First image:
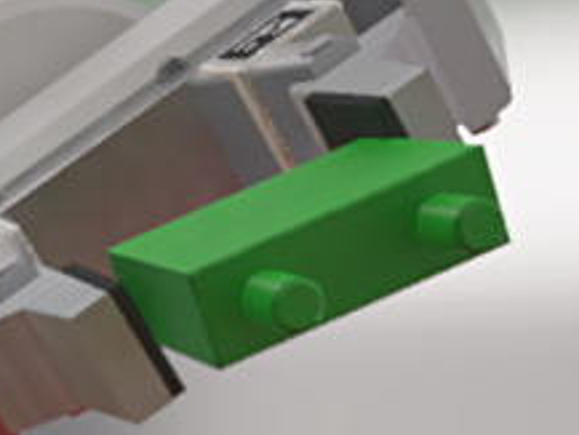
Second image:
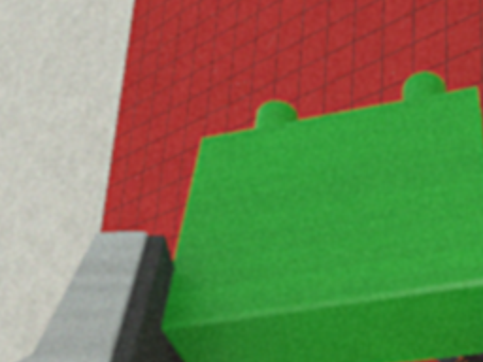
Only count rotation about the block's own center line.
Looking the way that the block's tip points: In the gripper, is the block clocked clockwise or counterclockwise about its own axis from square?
Counterclockwise

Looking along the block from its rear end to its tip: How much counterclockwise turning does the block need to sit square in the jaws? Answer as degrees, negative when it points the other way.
-11.8

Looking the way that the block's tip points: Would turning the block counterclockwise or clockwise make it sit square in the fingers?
Clockwise
